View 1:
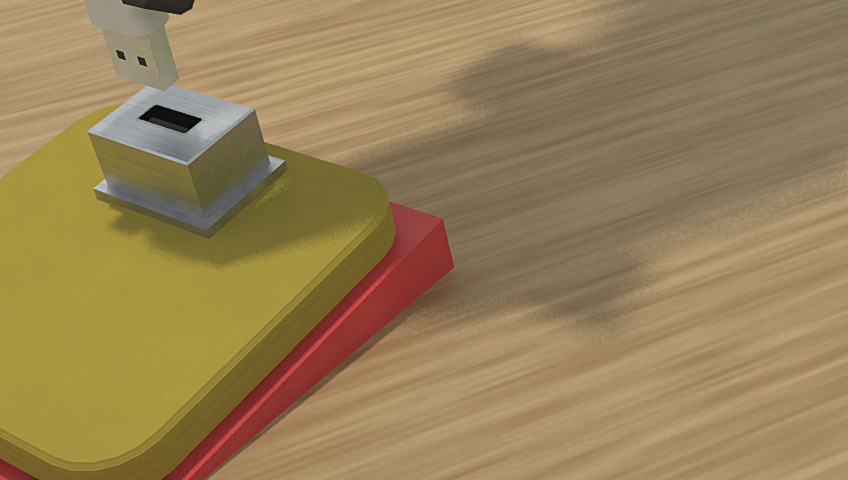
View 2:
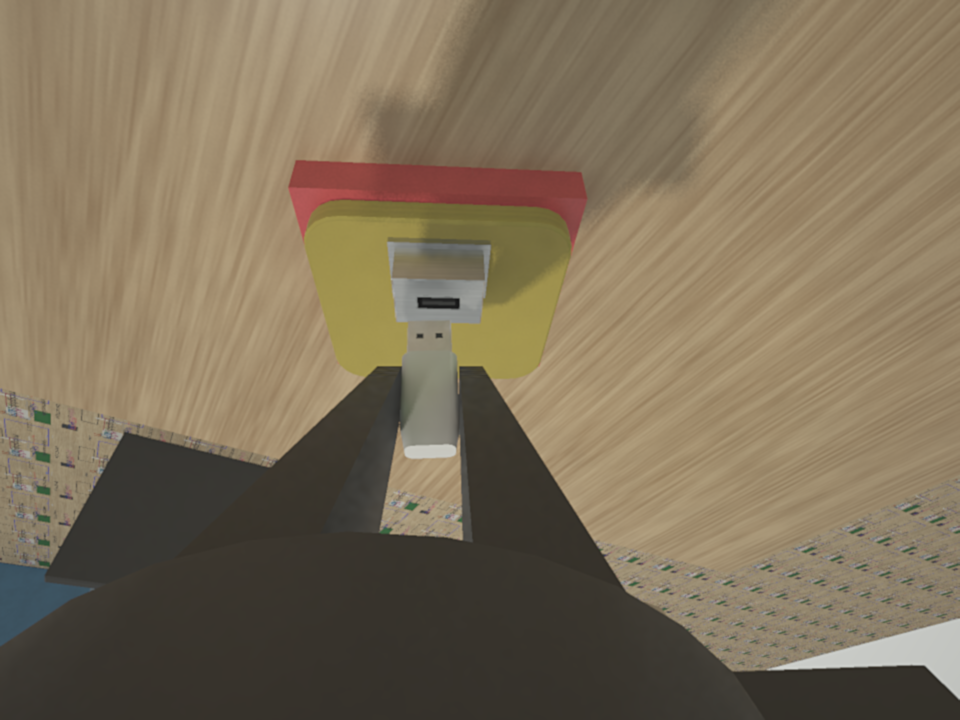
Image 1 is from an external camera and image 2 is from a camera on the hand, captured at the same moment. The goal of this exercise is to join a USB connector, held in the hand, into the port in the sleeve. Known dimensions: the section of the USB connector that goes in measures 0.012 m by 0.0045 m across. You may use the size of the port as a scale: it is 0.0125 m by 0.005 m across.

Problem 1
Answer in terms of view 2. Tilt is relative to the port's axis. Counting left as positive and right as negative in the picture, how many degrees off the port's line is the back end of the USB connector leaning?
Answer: -2°

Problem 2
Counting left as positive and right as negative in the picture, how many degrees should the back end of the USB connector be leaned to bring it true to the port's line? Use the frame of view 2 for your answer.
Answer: 2°

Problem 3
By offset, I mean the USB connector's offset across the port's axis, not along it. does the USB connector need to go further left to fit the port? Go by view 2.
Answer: no
